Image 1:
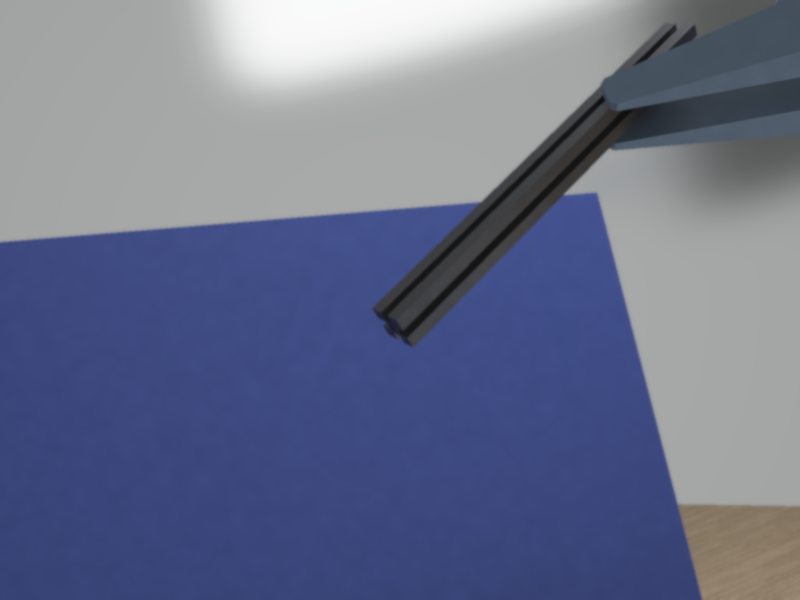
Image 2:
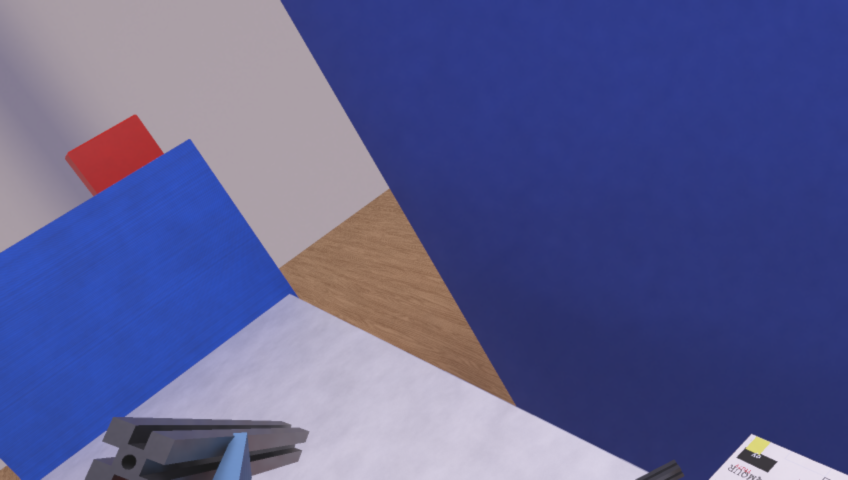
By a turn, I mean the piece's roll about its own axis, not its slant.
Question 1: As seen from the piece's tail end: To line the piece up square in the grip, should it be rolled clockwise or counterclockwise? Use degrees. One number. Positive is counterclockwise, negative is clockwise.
20

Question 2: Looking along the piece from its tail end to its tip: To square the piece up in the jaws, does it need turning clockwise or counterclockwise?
Counterclockwise

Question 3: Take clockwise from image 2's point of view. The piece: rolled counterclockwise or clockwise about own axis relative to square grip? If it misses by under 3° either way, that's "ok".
Clockwise

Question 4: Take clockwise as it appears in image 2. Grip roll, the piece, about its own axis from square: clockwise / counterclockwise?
Clockwise
